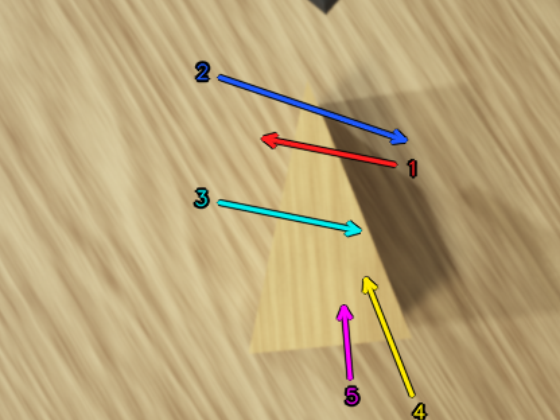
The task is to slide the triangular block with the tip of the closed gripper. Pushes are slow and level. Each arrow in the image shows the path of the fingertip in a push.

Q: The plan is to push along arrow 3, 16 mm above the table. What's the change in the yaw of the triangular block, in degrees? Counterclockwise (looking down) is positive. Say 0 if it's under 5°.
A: -45

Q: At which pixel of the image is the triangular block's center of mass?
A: (326, 251)

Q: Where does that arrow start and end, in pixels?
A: From (219, 202) to (358, 230)
